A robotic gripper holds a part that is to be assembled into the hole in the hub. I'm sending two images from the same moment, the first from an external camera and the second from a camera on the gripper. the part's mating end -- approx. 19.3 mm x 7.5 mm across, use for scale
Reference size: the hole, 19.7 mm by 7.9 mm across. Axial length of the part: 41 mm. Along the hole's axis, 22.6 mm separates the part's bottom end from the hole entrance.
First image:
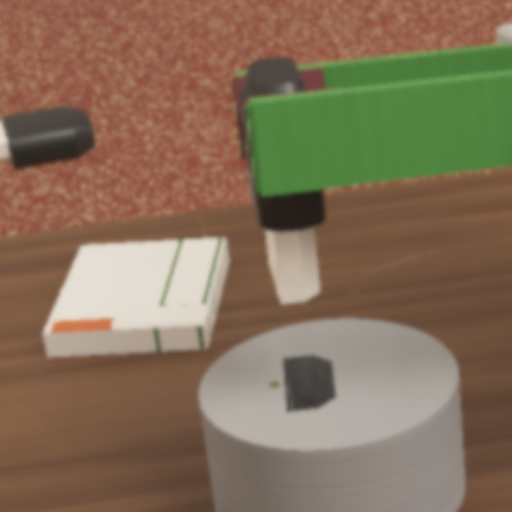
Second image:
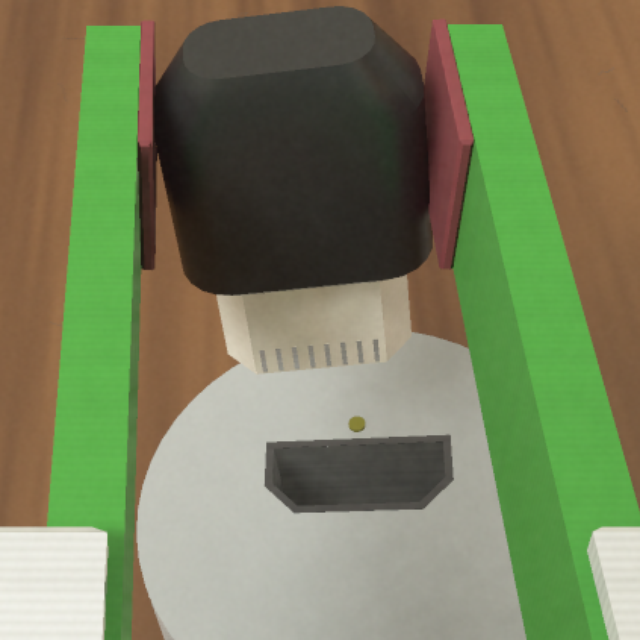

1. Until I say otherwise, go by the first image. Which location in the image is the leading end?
[295, 281]
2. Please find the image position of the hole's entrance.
[309, 381]
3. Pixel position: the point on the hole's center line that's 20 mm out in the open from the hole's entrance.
[299, 289]
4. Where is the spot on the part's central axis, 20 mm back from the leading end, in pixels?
[285, 180]
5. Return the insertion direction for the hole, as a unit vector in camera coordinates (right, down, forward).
[0.06, 0.88, 0.47]
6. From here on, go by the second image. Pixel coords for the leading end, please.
[318, 341]
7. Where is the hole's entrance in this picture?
[357, 474]
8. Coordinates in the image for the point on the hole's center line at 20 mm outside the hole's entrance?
[337, 360]
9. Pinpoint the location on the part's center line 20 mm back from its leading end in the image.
[300, 206]
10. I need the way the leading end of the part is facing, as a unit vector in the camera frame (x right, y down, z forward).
[0.16, 0.77, 0.62]
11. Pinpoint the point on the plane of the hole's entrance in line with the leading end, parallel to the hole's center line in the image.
[343, 470]
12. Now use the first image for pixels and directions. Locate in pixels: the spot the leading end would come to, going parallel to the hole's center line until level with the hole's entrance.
[306, 386]
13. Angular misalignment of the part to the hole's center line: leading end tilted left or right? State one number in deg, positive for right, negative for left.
-1
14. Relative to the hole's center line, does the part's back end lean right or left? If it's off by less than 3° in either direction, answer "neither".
neither
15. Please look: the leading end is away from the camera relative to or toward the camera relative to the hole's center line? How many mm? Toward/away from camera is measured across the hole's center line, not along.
1.6 mm toward
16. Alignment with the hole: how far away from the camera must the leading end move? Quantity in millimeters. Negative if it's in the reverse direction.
1.6
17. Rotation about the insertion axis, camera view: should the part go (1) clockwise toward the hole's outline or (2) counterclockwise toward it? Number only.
1
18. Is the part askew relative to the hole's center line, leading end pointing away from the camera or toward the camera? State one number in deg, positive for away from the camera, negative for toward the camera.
-2
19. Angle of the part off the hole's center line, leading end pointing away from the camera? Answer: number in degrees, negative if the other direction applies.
-2
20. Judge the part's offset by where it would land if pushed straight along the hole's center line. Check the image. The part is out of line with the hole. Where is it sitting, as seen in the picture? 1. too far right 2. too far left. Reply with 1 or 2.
2
